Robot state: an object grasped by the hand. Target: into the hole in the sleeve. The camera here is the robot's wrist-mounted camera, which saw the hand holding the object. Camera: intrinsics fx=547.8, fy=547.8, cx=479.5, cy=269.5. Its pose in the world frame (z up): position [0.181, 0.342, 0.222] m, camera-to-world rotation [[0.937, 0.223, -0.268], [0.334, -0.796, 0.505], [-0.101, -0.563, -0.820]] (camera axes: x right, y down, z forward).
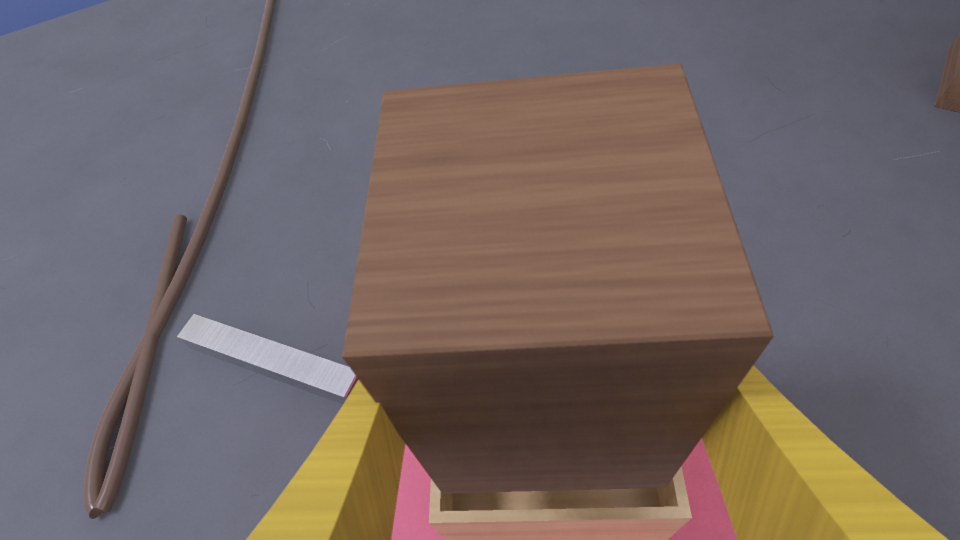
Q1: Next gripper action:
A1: It's lined up and straight, so guide it straight in.
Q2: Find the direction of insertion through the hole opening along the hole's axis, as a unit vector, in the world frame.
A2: [0.00, 0.00, -1.00]
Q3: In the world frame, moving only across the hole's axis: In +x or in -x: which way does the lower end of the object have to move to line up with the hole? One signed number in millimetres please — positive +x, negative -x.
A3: +1
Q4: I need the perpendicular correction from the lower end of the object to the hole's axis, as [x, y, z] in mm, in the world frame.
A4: [0.8, 1.5, 0.0]
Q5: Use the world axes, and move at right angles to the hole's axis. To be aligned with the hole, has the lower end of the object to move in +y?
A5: Yes
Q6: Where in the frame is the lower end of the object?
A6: (544, 386)
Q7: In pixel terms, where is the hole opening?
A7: (548, 395)
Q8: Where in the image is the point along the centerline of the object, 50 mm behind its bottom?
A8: (541, 296)
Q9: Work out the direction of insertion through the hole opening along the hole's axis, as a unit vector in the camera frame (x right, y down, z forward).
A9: [0.10, 0.56, 0.82]
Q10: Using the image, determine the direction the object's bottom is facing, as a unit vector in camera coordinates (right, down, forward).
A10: [0.11, 0.56, 0.82]
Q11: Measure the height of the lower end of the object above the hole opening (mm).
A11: 11 mm
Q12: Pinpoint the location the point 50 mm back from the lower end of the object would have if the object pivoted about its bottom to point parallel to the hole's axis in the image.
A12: (543, 296)
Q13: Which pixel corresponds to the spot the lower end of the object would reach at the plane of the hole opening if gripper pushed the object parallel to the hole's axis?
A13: (544, 399)
